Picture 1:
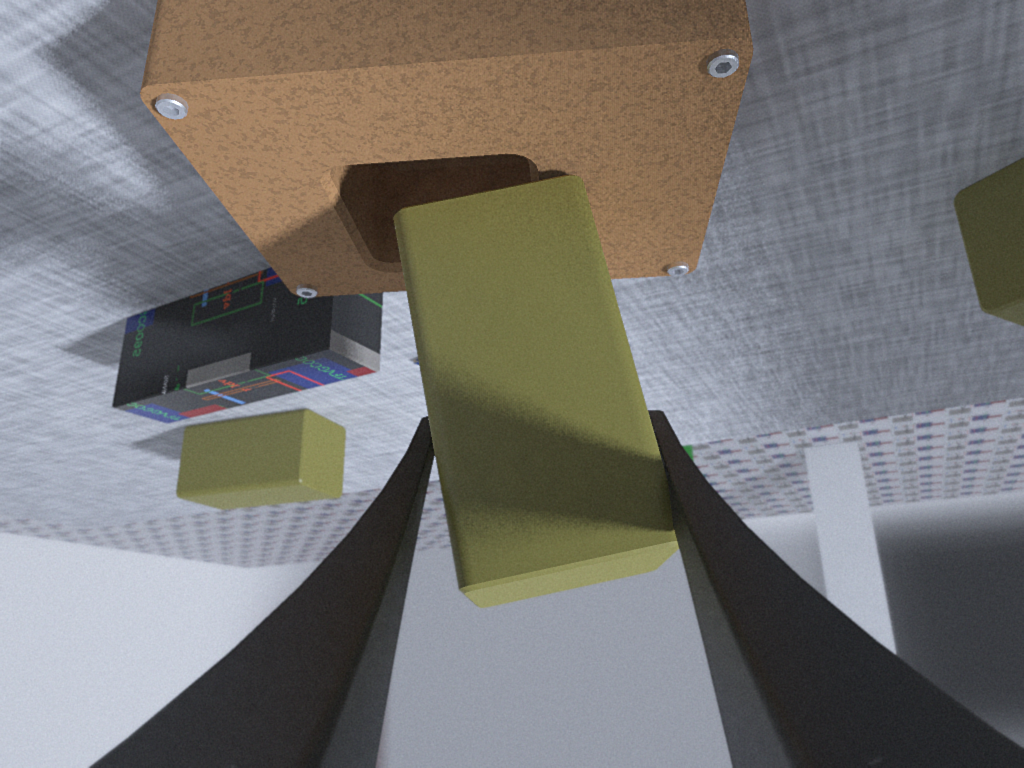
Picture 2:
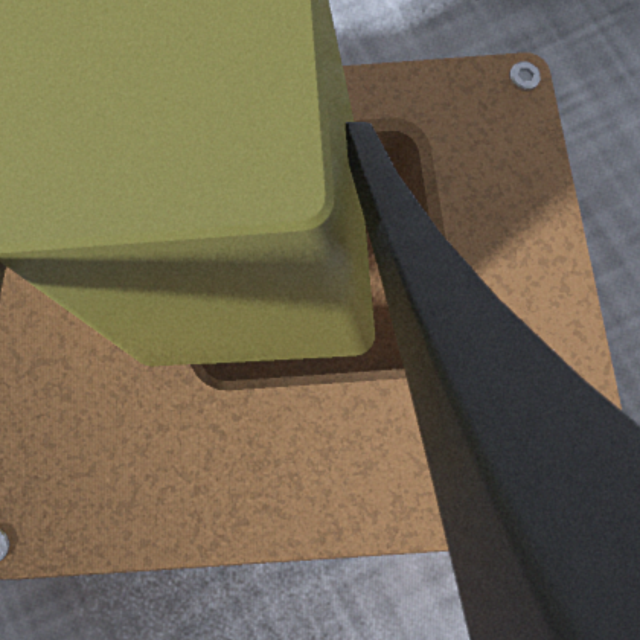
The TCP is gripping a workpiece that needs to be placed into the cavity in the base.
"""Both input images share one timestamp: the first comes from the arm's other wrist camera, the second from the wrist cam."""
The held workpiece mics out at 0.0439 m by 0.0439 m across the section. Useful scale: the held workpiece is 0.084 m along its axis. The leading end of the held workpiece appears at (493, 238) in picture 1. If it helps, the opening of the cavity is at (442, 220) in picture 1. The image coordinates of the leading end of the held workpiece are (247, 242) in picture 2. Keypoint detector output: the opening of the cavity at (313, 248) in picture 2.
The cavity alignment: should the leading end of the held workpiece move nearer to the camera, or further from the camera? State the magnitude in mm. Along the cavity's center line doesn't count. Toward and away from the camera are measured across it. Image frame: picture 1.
1.3 mm further
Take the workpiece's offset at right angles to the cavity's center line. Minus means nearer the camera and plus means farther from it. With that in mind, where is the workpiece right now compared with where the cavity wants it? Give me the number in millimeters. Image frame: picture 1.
-1.3 mm
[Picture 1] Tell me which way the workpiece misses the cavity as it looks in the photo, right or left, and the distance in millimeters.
Right, 12.7 millimeters
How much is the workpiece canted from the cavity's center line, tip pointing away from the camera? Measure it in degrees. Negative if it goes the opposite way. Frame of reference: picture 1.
1
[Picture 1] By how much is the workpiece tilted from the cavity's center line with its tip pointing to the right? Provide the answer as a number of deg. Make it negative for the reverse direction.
-11
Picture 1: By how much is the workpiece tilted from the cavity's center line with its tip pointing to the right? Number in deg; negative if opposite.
-11
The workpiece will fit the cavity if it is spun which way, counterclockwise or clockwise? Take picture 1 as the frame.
counterclockwise
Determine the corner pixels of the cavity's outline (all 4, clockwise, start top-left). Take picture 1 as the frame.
(323, 172), (527, 157), (539, 260), (375, 270)
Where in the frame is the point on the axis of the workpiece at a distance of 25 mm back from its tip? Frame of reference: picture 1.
(513, 328)
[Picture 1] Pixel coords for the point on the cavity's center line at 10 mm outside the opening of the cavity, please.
(442, 255)
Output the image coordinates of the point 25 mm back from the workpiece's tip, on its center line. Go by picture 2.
(224, 204)
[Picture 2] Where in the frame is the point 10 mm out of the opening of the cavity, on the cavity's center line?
(317, 234)
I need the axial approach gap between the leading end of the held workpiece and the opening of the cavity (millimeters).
5.9
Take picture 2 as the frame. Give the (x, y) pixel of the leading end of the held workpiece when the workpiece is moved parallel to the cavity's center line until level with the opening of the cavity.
(246, 250)
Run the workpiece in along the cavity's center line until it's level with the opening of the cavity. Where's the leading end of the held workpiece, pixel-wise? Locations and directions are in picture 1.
(493, 218)
